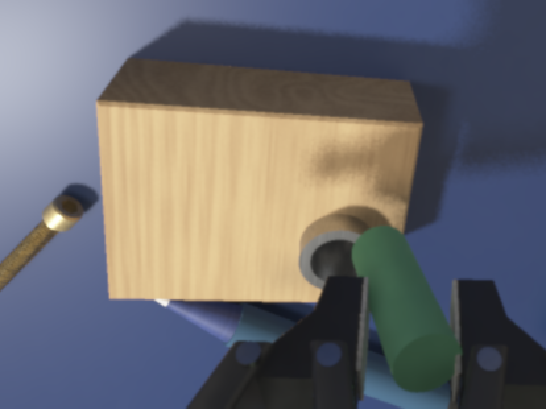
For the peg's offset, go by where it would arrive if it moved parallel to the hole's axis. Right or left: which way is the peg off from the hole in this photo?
It's off to the right.
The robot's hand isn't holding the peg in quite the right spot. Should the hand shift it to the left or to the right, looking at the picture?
It should shift it to the left.
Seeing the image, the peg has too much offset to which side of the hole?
The right
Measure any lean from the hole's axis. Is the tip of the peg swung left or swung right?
It's swung left.
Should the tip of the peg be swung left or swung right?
It should be swung right.
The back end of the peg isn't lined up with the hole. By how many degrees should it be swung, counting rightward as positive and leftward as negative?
-9°
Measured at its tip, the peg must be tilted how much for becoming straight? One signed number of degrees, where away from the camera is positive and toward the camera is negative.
-4°
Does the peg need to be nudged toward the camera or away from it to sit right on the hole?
Away from it
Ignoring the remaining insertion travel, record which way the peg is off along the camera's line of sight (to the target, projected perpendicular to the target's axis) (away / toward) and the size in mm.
Toward, 10 mm
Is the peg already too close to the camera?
Yes
